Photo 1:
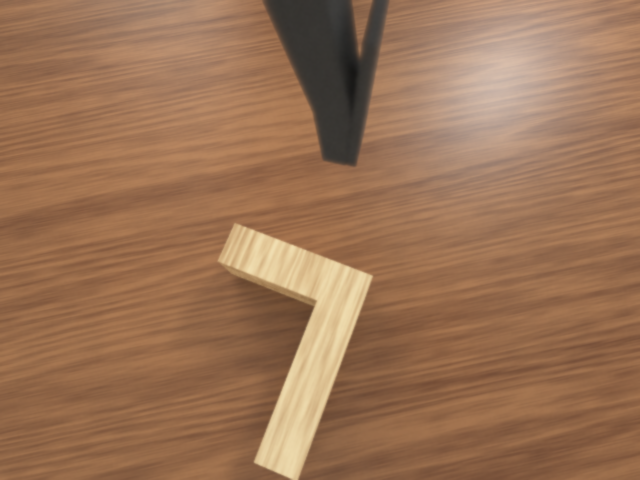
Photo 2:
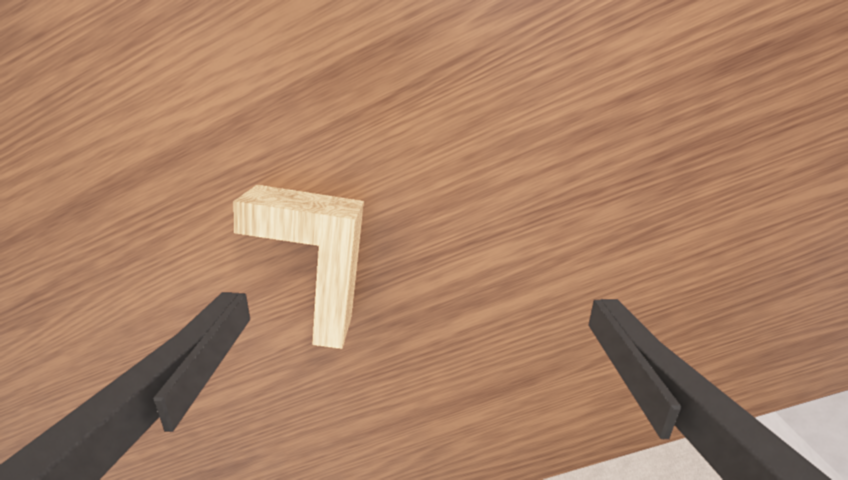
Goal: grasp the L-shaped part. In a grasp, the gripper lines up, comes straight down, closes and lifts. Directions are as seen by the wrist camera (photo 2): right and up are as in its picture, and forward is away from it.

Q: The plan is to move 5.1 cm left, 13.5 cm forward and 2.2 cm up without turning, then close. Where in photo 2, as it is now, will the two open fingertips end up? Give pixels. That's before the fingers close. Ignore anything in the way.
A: [260, 237] and [425, 240]

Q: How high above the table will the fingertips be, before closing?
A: 0.6 cm

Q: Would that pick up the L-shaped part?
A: Yes
